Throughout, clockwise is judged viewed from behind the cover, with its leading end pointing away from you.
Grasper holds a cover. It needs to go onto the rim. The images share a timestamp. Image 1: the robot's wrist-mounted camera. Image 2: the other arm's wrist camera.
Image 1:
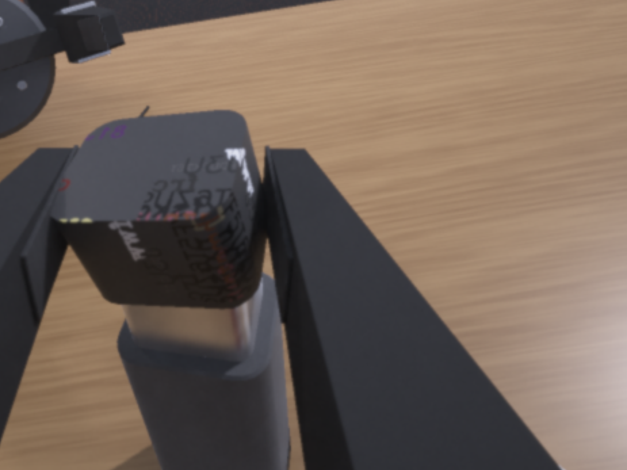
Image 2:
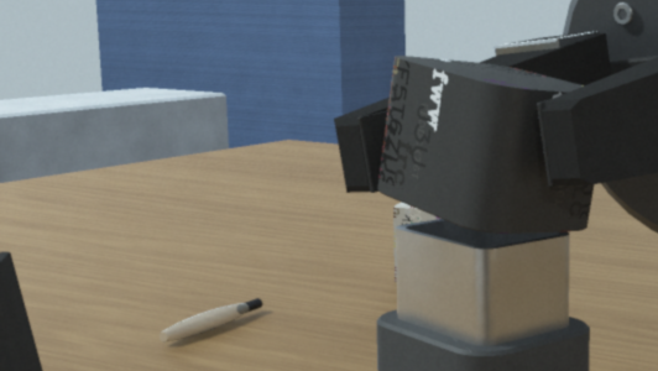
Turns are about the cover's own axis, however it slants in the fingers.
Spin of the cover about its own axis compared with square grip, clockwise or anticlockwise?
clockwise
